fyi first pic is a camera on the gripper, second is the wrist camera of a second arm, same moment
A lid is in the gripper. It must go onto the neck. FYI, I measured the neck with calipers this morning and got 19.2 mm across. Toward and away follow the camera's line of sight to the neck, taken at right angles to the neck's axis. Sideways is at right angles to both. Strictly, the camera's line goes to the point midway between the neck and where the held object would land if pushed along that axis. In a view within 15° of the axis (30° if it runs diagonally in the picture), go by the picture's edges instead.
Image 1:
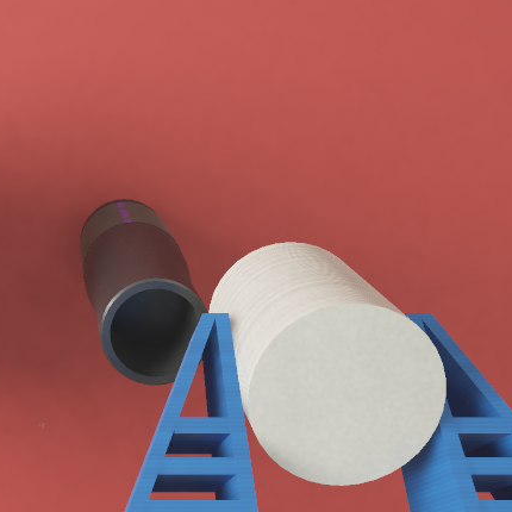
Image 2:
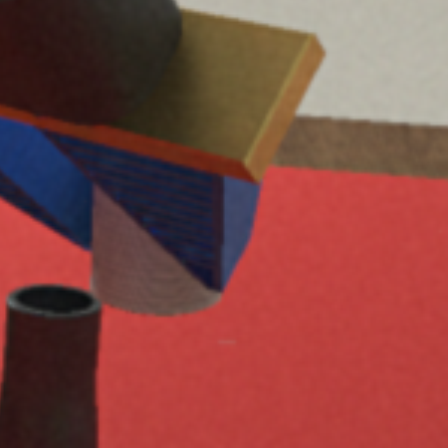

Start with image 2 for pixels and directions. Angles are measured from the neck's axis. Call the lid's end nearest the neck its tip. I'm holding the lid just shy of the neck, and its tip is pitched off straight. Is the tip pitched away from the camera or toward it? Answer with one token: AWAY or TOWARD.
AWAY

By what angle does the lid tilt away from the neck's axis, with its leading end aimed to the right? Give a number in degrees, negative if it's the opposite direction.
2

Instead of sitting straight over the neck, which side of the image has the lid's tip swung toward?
Right

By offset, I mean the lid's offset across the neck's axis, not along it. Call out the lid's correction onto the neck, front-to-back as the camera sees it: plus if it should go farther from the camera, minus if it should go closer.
+7.7 mm

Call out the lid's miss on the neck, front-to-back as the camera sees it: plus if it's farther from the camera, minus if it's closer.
-7.7 mm

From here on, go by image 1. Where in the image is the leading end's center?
[286, 316]

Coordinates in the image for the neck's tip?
[155, 333]

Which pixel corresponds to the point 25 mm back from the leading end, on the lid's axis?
[345, 395]

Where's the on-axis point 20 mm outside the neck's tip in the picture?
[174, 384]

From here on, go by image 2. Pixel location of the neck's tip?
[55, 299]

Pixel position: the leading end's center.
[155, 290]

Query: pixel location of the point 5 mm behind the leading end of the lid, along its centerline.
[157, 266]

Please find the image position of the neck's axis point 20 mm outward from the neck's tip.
[61, 202]

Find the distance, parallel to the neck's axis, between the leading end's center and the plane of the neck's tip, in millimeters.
6.2 mm

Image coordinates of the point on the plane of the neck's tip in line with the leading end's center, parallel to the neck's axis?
[152, 320]

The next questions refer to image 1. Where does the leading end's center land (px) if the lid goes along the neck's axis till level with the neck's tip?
[274, 304]

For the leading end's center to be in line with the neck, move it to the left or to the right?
left

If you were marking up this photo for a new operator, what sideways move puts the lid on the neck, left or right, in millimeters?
Left, 20.0 mm
